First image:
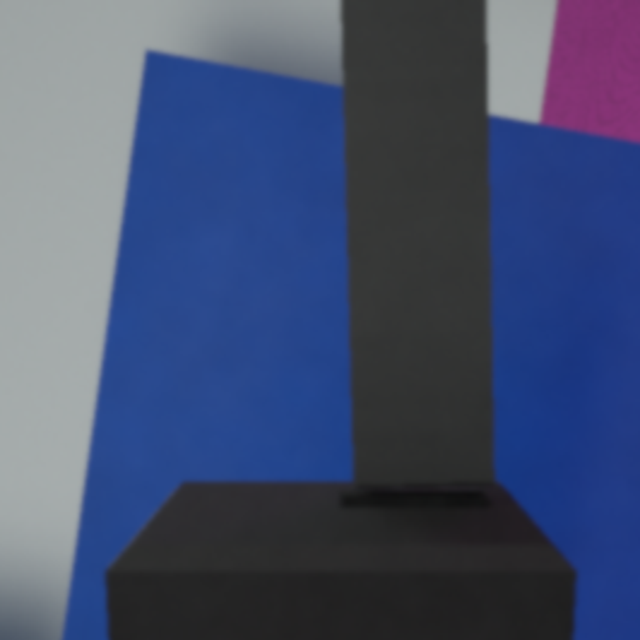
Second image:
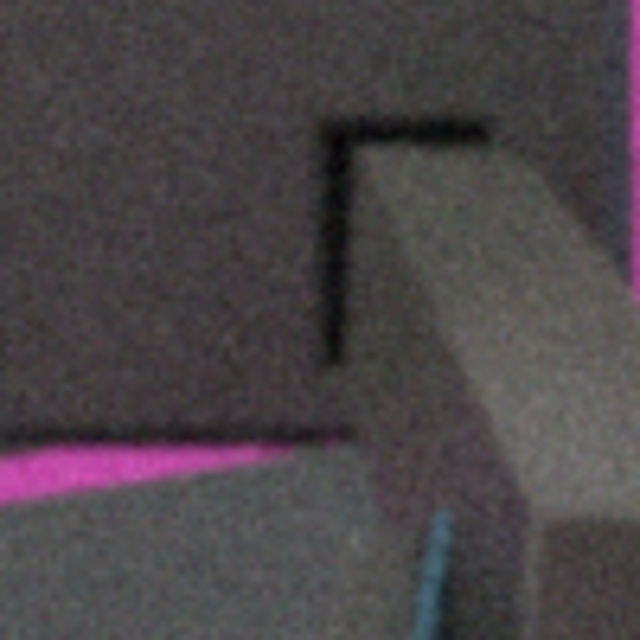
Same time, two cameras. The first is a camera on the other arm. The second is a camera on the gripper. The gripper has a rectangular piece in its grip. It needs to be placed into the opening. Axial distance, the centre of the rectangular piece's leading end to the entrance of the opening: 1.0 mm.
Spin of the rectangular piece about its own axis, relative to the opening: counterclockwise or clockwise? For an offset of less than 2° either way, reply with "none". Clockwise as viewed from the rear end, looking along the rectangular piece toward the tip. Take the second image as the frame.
clockwise

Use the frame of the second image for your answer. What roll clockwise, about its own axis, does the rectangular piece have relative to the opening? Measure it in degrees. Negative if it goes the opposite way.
4

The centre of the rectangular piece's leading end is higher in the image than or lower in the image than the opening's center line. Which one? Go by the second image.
lower

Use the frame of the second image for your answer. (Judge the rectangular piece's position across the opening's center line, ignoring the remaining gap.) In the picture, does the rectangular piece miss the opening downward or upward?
It misses downward in the picture.

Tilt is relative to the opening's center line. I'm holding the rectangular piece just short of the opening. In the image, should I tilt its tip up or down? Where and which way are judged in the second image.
Up

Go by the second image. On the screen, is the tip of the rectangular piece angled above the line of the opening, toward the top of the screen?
No

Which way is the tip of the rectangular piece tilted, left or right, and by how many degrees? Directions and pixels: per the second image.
Left, 9 degrees

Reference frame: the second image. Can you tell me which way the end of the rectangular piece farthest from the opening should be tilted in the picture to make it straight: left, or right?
Left

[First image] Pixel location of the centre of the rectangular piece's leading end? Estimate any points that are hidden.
x=423, y=486

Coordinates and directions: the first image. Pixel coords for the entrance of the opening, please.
x=414, y=498

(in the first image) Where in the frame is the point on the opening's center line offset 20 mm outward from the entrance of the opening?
x=417, y=295

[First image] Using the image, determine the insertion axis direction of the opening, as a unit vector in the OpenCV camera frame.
[0.00, 0.97, 0.22]

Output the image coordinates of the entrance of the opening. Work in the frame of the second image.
x=406, y=250

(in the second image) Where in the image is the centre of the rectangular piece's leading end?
x=431, y=272

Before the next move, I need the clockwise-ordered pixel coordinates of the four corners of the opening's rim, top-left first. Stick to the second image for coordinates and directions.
x=320, y=125, x=487, y=124, x=491, y=373, x=326, y=374

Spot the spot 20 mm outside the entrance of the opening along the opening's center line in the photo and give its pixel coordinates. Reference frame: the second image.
x=379, y=334

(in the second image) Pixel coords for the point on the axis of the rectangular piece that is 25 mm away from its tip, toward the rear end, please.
x=480, y=369

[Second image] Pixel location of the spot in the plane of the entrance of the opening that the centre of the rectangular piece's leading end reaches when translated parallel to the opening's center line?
x=432, y=269

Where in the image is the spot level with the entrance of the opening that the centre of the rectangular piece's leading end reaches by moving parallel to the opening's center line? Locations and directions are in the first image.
x=423, y=496

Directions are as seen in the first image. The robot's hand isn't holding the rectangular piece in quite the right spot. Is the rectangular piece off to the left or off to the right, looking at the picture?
It's off to the right.
